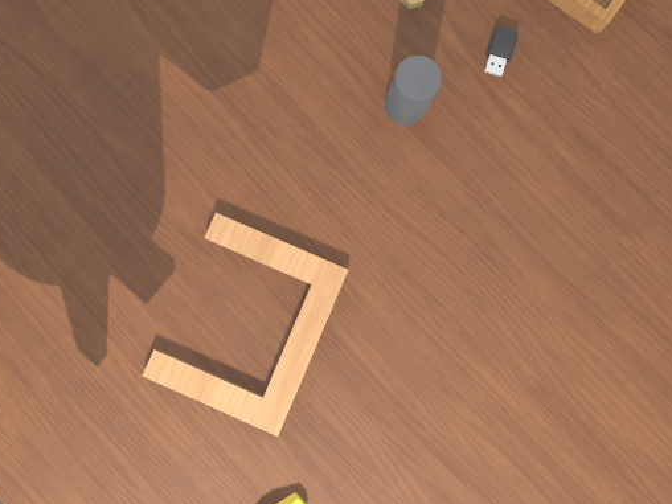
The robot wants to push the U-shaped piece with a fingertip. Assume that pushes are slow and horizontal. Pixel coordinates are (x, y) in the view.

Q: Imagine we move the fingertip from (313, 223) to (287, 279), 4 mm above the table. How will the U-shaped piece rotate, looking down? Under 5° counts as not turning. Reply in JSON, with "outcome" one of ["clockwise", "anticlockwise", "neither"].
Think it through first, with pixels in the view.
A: In the view, it goes mostly down.
The center of mass is at (262, 329).
The push's line passes through the center of mass.
Pushing down, through the center of mass, slides it with almost no turn.
Answer: {"outcome": "neither"}
